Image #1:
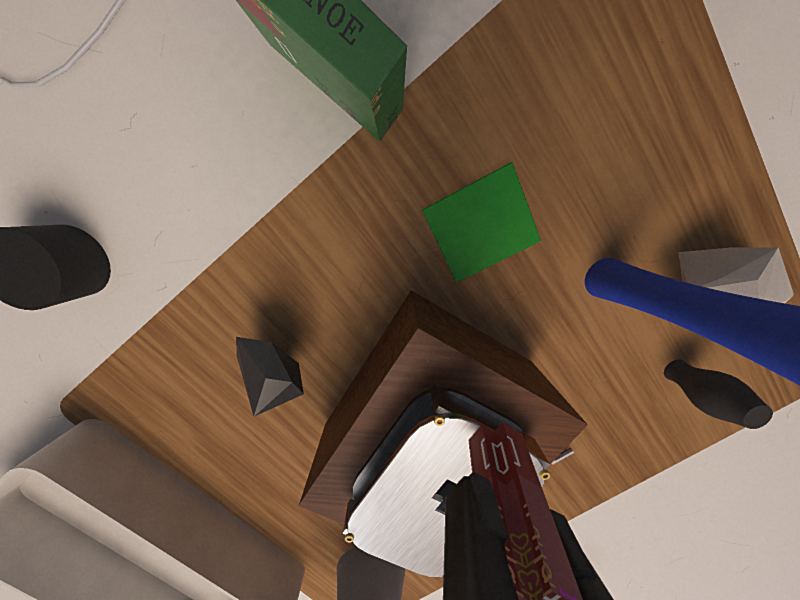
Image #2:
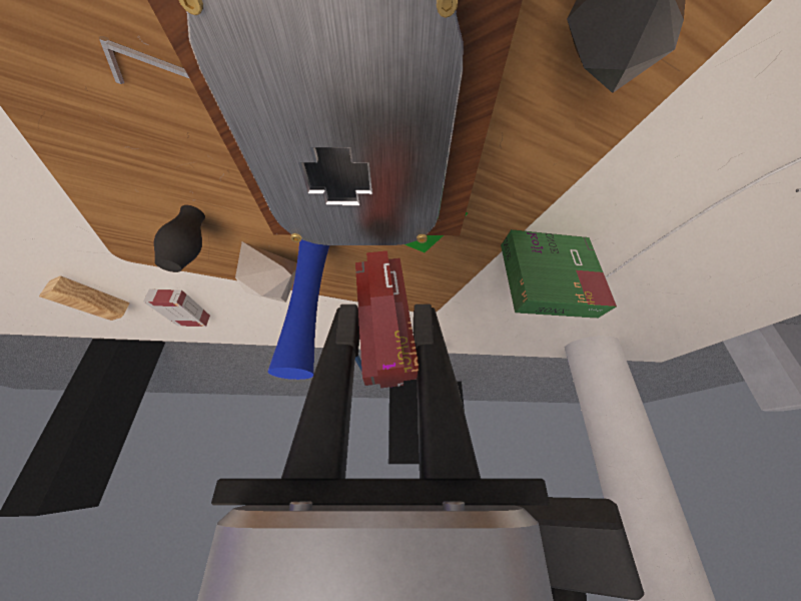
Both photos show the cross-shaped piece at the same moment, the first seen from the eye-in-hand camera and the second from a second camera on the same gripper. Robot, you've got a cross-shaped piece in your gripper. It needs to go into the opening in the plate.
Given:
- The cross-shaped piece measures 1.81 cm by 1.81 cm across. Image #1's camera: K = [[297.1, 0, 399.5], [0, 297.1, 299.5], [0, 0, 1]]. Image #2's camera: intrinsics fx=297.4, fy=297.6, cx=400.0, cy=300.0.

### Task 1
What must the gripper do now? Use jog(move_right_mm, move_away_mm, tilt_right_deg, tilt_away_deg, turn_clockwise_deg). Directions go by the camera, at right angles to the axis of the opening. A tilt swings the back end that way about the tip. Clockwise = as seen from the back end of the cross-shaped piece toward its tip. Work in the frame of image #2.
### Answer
jog(-17.5, -32.9, -7, 5, 0)
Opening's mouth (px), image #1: (460, 498)
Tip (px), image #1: (496, 445)
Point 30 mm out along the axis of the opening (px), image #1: (480, 586)
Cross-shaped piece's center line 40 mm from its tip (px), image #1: (528, 579)
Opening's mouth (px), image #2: (337, 178)
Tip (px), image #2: (378, 266)
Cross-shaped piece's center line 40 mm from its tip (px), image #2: (388, 357)
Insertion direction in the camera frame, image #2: [0.00, -0.87, 0.49]
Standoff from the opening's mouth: 10 mm
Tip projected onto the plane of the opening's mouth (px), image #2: (379, 248)
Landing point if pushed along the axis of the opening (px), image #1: (488, 426)
